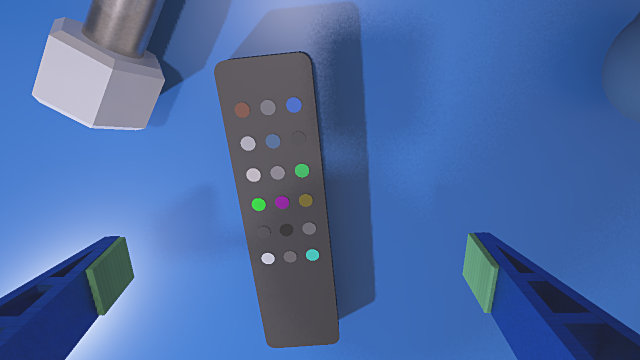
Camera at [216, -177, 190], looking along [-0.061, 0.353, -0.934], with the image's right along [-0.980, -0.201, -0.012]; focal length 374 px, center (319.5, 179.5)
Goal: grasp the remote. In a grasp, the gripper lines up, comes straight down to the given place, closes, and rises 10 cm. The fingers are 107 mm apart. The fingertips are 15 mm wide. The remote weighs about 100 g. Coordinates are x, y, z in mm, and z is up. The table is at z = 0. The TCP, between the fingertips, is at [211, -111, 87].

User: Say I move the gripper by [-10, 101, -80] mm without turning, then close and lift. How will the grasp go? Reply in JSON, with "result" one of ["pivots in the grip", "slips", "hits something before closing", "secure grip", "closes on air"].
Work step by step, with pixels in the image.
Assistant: Open fingertips: [205, 325] and [378, 324]
Their height above the table: 6 mm
Way in: clear.
The fingers overlap it by 11 mm from their tips.
Width at the pads: 43 mm
Once gripped, the pads press on it head-on.
Weight: about 100 g
Center of mass: [286, 215], 78 mm horizontally from the middle of where it's gripped
The pads can hold that.
Answer: {"result": "secure grip"}

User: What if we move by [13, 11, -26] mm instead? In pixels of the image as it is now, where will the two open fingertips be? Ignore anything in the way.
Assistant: [129, 238] and [400, 235]

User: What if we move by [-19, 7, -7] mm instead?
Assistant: [194, 273] and [503, 270]

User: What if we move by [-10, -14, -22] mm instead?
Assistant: [188, 196] and [484, 193]

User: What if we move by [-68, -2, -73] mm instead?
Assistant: [333, 200] and [543, 197]

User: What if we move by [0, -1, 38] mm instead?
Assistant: [49, 345] and [526, 342]

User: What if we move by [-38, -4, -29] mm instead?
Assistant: [262, 226] and [534, 223]

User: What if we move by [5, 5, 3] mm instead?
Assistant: [110, 271] and [448, 268]

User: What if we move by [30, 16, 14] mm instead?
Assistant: [6, 310] and [366, 307]
